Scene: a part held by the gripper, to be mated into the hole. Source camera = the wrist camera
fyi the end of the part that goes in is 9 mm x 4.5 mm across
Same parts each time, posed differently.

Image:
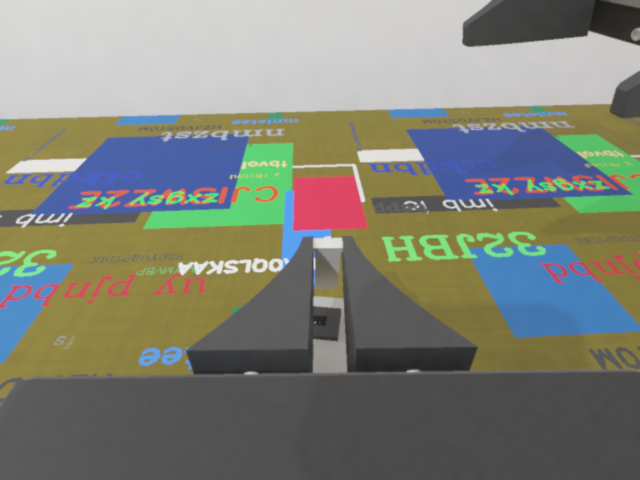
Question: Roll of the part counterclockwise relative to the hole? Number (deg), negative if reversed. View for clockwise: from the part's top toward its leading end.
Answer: 9
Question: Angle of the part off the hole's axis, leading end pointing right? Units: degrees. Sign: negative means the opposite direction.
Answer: -2
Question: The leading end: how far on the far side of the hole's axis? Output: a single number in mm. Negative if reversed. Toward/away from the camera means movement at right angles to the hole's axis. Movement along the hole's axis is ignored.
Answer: 2

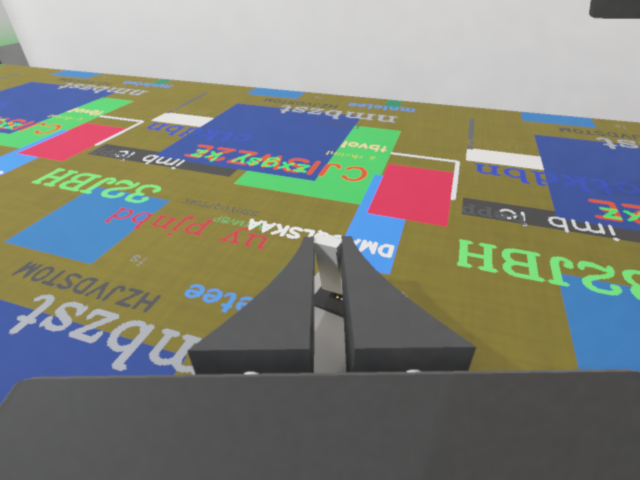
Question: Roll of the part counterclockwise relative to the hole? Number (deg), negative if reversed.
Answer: -1
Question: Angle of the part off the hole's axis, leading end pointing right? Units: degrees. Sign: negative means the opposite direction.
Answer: 7
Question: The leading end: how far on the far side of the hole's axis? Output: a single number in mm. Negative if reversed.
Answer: 0

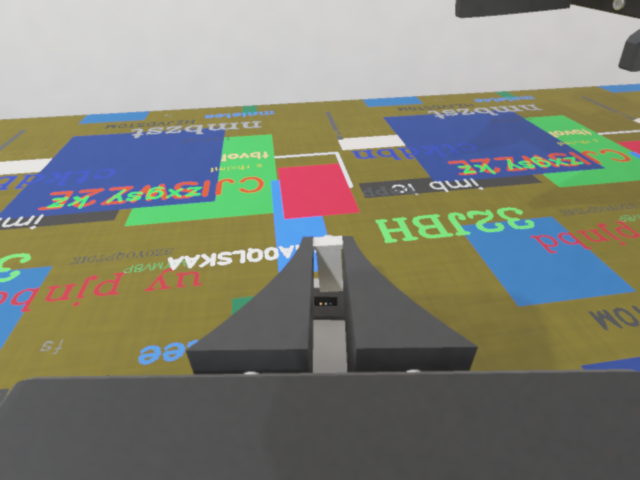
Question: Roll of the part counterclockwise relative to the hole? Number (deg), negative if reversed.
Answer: 2
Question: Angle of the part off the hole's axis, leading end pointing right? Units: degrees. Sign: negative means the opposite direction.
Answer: 3
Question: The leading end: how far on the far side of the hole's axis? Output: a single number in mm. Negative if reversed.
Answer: -1

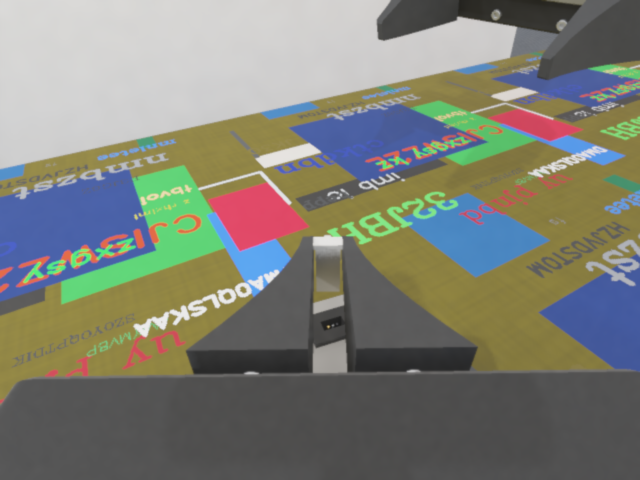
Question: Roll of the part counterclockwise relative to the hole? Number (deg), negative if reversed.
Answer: -19
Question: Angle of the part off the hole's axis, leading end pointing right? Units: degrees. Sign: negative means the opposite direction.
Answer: -2
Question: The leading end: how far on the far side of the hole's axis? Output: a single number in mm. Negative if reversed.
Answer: 0

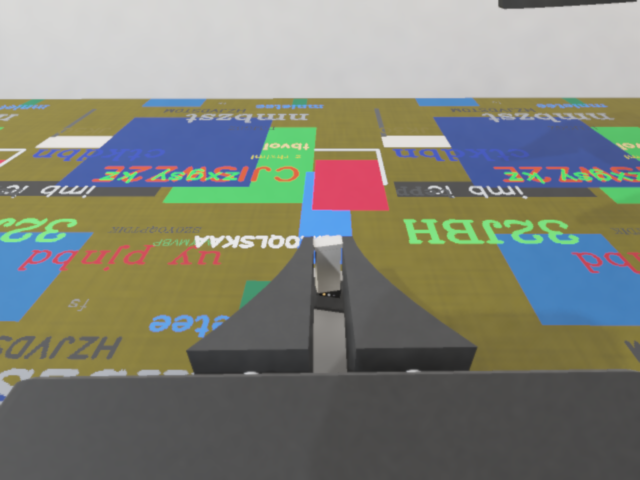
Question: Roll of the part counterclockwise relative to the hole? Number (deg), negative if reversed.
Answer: 22
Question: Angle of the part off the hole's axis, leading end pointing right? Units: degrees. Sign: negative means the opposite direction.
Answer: 0
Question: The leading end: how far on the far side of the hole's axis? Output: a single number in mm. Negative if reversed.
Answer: -2

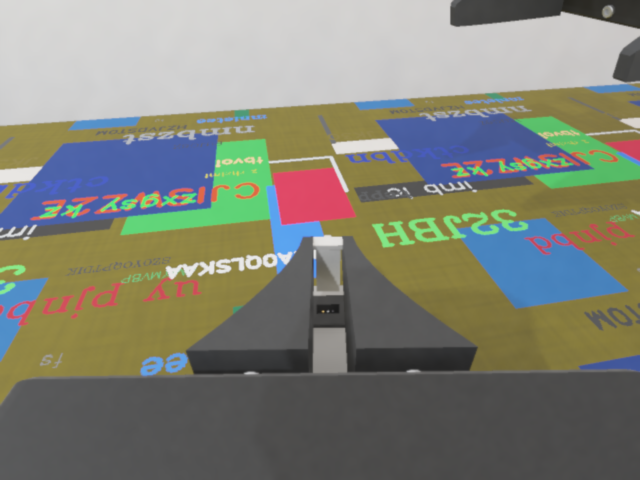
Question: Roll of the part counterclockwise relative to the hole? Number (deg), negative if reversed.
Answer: 0
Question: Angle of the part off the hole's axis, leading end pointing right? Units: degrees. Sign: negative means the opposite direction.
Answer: 0
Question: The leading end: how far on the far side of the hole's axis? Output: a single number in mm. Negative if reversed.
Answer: 0

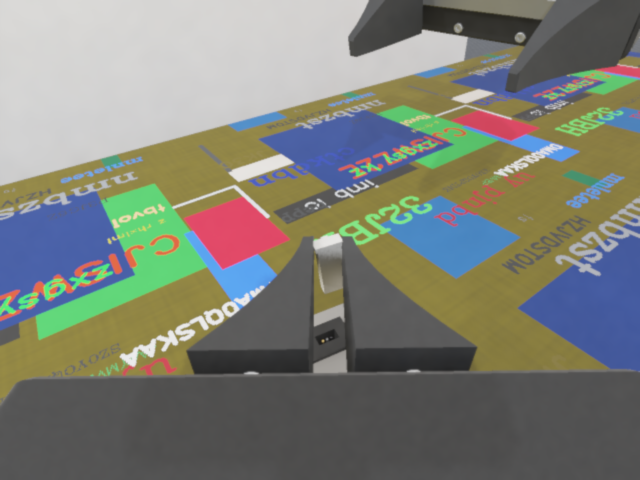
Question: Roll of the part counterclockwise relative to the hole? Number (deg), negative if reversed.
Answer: -6
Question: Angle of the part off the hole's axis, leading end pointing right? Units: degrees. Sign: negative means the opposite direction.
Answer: 4
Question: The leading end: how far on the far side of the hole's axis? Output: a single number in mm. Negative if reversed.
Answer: 2

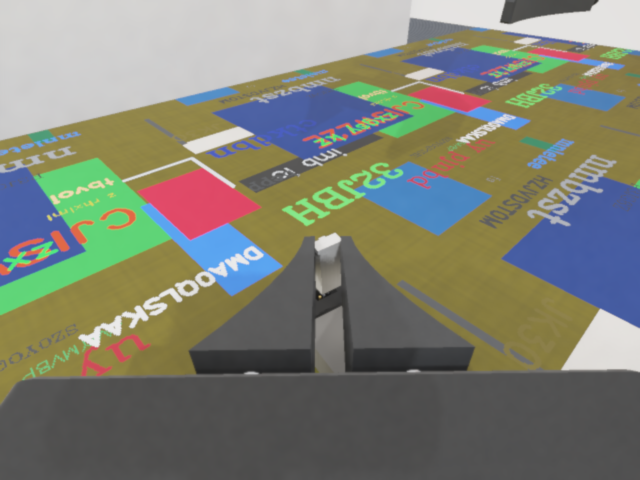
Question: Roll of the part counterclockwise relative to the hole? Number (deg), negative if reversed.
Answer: -1
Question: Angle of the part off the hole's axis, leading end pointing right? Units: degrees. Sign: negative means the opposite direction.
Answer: 2
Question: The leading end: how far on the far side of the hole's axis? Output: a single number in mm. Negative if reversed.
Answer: 0
